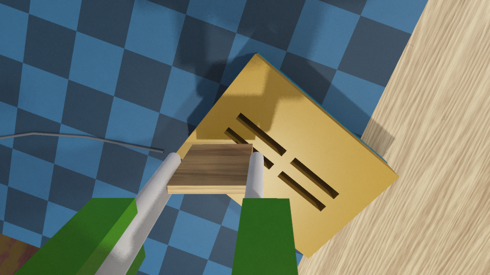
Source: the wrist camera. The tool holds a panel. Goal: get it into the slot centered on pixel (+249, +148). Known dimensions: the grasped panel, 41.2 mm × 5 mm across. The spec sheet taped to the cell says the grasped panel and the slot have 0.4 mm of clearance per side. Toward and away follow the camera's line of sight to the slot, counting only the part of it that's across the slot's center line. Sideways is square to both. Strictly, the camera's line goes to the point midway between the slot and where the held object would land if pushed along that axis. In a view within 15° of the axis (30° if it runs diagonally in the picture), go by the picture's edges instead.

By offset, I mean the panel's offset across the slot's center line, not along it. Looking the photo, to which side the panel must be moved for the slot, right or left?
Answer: Right
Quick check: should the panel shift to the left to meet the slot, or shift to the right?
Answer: It should shift to the right.
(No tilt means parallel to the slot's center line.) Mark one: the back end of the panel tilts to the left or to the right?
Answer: right
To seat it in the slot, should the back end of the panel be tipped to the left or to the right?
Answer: left
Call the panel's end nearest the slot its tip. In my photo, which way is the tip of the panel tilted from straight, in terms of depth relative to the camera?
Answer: Toward the camera
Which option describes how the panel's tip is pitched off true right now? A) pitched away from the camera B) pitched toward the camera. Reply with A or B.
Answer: B
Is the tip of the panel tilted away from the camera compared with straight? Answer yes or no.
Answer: no
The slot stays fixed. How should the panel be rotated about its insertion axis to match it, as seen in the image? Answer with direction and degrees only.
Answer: clockwise 41 degrees
